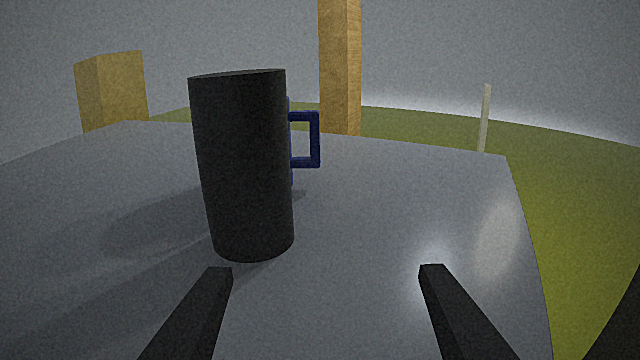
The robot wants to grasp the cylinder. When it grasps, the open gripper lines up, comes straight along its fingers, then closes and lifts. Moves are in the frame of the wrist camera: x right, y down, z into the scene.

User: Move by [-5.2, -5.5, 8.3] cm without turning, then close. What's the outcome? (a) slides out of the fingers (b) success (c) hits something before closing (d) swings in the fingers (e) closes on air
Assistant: b

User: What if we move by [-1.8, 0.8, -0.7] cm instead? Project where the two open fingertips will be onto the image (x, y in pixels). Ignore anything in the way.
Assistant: [179, 295] and [369, 301]

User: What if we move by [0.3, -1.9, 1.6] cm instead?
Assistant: [249, 213] and [416, 211]

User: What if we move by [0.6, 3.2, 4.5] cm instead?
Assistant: [271, 308] and [399, 305]

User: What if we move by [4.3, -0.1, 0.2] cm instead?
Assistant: [355, 270] and [516, 257]
